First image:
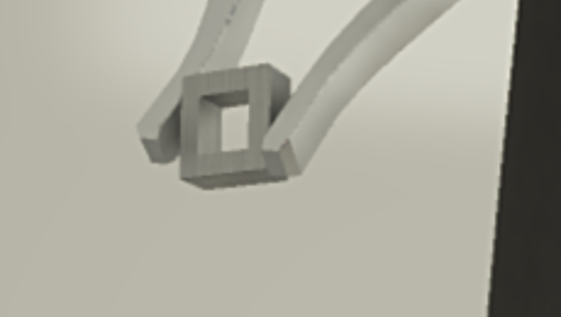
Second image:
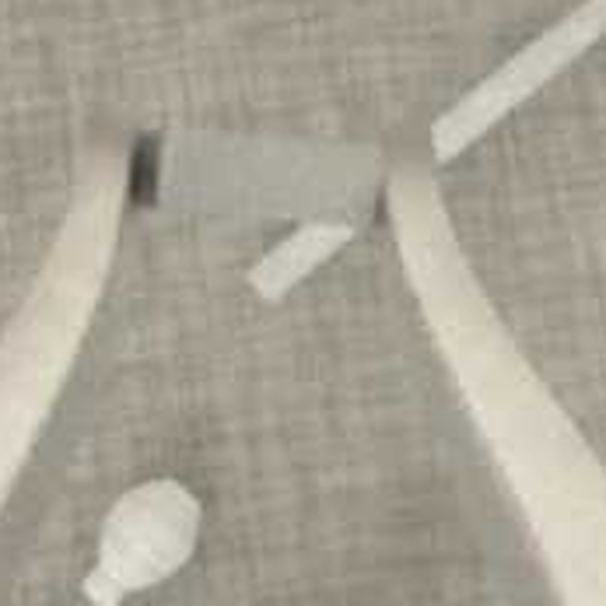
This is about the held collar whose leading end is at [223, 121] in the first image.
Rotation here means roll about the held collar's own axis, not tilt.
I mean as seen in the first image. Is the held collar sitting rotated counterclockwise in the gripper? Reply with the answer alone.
yes
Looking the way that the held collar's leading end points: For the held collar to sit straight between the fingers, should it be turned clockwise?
no
